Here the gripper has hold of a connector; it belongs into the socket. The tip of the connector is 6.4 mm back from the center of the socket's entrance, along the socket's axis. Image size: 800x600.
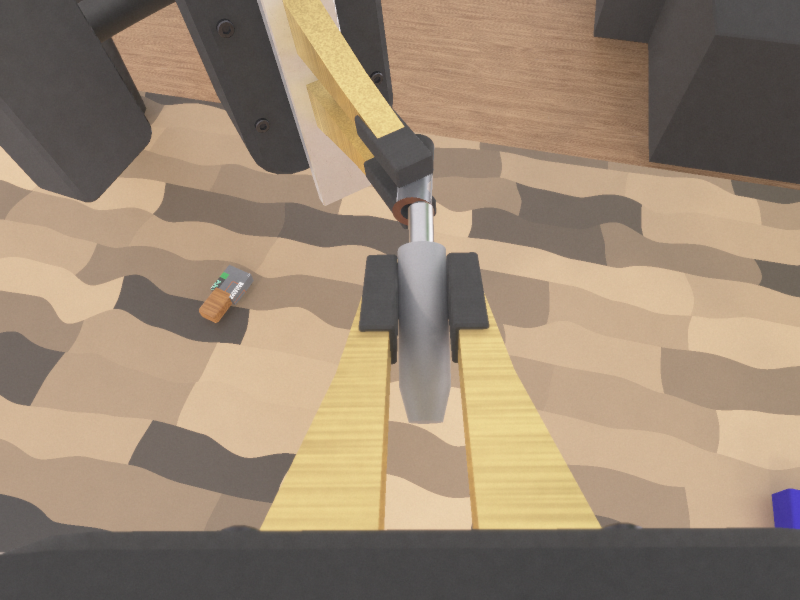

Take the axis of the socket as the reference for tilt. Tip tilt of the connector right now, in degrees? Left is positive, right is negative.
+5°

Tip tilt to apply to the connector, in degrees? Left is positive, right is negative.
-5°

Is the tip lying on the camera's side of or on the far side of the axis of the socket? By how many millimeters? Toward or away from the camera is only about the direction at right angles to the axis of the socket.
10 mm to the camera's side

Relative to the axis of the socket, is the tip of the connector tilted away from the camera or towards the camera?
Towards

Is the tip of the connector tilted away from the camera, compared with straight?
No

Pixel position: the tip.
(420, 205)

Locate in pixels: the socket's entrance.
(413, 212)

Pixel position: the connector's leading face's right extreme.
(429, 205)

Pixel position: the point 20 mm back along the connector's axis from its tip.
(422, 290)

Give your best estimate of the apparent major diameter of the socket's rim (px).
25

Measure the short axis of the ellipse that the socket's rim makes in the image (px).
17

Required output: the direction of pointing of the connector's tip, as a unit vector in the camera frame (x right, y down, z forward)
[-0.01, -0.95, 0.31]

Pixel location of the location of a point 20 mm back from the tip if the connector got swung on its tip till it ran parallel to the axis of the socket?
(415, 278)

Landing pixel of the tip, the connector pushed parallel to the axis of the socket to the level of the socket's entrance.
(422, 184)

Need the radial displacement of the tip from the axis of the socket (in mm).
10
